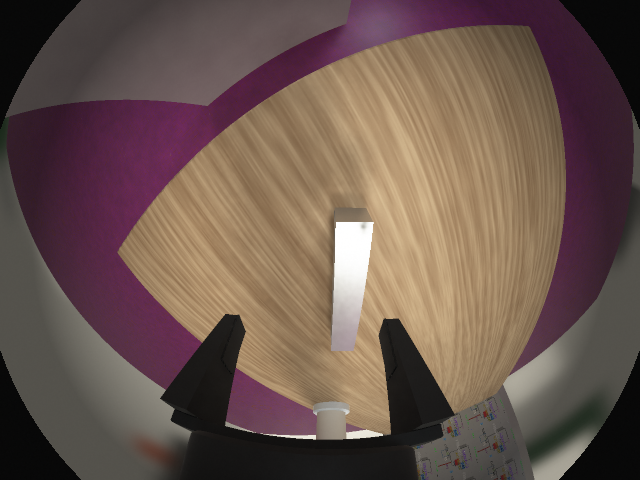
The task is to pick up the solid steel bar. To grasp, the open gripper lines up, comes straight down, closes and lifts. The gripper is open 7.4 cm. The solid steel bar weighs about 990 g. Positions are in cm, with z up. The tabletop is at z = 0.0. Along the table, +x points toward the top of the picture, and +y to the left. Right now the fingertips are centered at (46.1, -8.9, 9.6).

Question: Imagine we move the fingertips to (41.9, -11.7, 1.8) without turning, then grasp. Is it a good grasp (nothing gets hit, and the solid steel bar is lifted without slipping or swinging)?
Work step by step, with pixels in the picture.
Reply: Open fingertips: (307, 288) and (385, 288)
Their height above the table: 1.8 cm
Way in: clear.
The fingers overlap it by 1.1 cm from their tips.
Width at the pads: 2.6 cm
Once gripped, the pads press on it head-on.
Weight: about 990 g
Center of mass: (346, 293), 1.0 cm horizontally from the middle of where it's gripped
The pads can hold that.
Answer: Yes.
